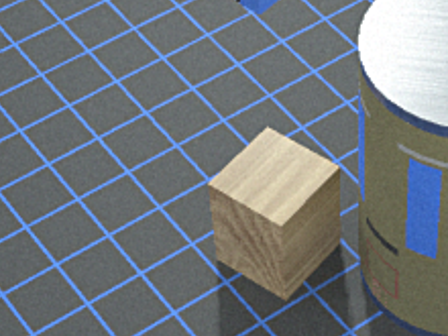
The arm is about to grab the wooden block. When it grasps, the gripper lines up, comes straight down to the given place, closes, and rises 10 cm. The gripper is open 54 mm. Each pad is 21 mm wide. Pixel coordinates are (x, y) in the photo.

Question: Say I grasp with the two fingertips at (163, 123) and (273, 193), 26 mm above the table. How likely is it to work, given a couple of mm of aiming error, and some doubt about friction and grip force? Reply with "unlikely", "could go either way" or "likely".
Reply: unlikely
